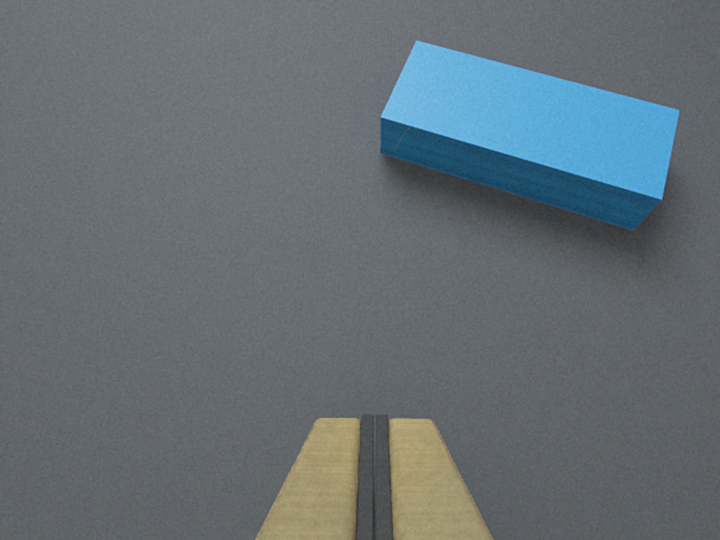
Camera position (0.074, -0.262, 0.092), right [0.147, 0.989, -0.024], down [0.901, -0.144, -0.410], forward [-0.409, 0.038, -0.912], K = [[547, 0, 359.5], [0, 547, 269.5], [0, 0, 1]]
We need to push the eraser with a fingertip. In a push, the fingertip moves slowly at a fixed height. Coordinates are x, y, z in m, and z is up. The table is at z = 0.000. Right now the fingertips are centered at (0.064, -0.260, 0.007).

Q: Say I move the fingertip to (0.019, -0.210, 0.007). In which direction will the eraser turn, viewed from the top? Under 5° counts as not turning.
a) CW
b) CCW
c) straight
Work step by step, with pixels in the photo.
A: The push goes from (374, 440) to (598, 151).
In the photo, it goes mostly up.
The center of mass is at (521, 132). Projected to the push's height, it's at (523, 128).
The push's line passes right of the center of mass.
Pushing up, right of the center of mass, turns it counterclockwise.
Answer: b

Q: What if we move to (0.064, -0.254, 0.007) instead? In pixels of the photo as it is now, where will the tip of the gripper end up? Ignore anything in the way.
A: (413, 434)
